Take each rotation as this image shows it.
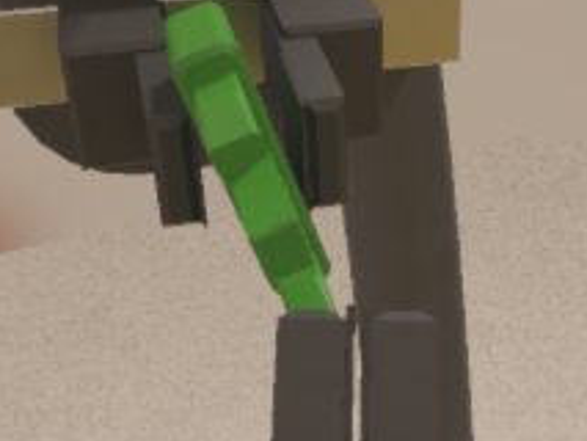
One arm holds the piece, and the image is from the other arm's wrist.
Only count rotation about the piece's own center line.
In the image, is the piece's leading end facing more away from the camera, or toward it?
Toward
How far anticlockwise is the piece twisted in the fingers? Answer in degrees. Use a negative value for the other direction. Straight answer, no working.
17
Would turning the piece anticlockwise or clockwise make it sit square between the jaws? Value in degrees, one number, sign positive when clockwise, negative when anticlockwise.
17
